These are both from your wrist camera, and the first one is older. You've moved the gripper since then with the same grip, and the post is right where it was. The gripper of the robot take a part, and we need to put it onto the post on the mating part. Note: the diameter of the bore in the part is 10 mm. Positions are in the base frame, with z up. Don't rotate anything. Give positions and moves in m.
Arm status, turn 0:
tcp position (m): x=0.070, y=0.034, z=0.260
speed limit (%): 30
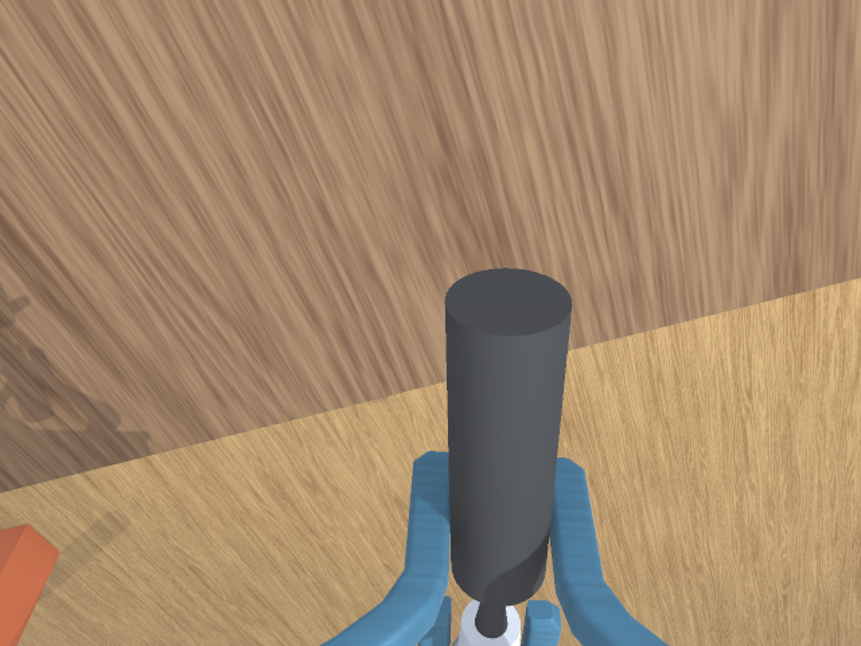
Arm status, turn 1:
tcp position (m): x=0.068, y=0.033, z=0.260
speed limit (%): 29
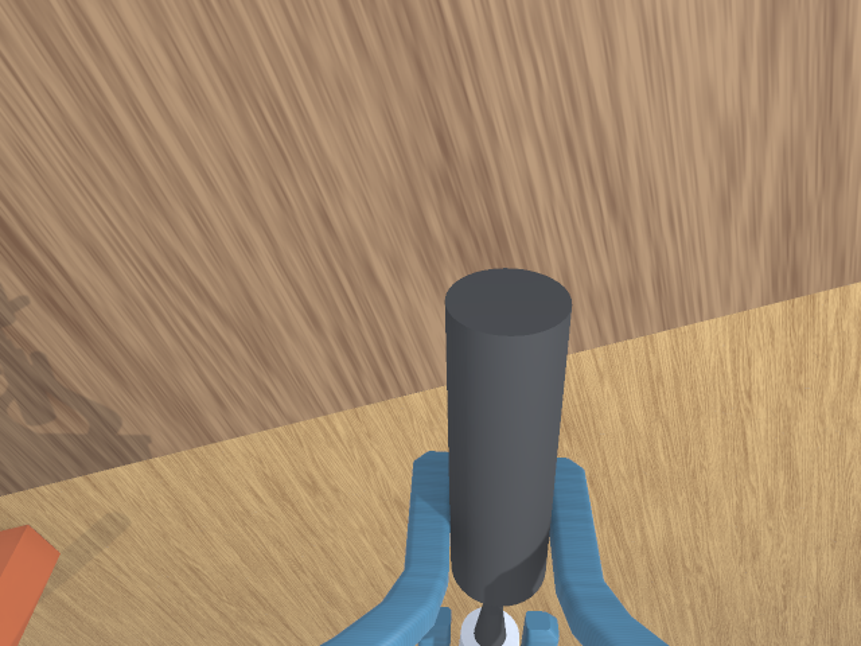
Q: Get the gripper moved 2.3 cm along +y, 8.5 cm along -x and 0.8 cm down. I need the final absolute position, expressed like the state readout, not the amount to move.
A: x=-0.017, y=0.056, z=0.252

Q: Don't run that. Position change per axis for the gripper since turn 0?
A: x=-0.002, y=-0.001, z=0.000

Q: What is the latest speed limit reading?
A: 29%
